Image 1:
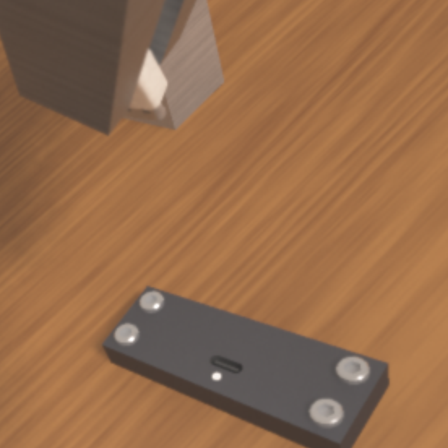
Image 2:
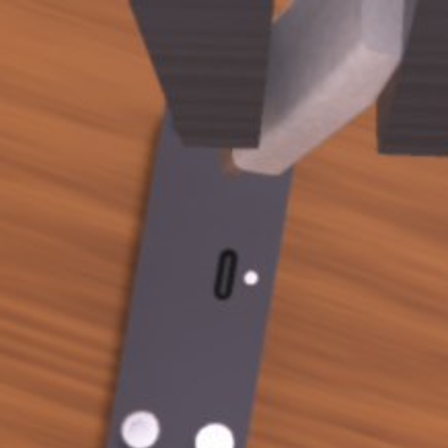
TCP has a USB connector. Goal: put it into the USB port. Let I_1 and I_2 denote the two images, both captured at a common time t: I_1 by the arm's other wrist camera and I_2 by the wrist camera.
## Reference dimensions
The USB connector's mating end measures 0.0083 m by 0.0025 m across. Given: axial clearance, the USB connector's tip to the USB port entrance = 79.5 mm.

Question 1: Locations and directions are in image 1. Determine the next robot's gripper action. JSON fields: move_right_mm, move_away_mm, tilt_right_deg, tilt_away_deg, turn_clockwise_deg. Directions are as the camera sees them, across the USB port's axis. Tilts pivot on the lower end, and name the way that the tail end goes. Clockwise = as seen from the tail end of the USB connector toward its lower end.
{"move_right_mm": 0.3, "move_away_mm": -0.6, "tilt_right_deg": 9, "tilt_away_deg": 21, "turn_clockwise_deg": 6}

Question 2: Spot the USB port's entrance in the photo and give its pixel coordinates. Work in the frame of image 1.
x=225, y=364

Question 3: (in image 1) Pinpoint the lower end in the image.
x=145, y=113

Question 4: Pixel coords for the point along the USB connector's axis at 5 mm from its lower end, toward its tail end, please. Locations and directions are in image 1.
x=136, y=99

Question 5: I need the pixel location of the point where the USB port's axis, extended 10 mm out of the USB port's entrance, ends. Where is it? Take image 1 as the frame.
x=218, y=341

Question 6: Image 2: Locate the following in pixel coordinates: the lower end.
x=231, y=141

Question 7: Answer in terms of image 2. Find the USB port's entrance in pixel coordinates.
x=225, y=274

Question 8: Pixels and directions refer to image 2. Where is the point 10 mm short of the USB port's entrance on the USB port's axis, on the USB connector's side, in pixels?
x=226, y=263

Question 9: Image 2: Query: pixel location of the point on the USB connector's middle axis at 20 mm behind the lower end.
x=317, y=63

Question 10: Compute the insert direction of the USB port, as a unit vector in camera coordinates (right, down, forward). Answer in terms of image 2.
[0.09, 0.00, 1.00]

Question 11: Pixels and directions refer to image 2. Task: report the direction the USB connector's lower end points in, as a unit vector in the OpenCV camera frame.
[-0.30, 0.07, 0.95]

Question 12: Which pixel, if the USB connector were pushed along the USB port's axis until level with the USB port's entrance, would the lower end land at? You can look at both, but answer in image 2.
x=223, y=278

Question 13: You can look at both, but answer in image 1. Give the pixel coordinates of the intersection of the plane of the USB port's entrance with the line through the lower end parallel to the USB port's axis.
x=224, y=362

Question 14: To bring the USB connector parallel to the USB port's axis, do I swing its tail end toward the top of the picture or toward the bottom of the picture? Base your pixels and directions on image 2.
down

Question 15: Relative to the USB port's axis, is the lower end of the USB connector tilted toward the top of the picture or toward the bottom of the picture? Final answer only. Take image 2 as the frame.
down

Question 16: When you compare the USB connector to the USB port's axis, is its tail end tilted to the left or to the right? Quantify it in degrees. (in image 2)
22° right

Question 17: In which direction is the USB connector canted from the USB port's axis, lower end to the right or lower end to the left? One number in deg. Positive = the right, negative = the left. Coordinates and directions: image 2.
-22
